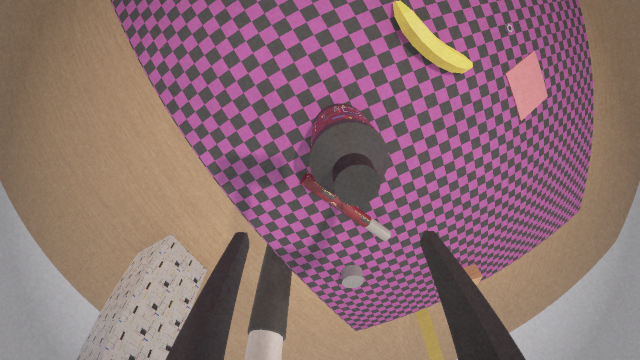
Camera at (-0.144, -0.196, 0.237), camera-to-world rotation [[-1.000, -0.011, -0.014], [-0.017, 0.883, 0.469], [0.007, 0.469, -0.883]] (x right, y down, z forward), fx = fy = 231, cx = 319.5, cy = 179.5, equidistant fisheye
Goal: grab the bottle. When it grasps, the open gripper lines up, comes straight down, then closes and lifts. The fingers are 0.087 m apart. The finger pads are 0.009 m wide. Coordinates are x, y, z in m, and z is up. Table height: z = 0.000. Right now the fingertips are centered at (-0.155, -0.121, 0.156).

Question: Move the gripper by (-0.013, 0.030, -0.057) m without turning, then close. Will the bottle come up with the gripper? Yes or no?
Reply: No

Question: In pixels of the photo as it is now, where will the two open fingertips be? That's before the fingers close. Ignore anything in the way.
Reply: (289, 218) and (401, 217)

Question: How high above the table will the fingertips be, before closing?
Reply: 0.099 m
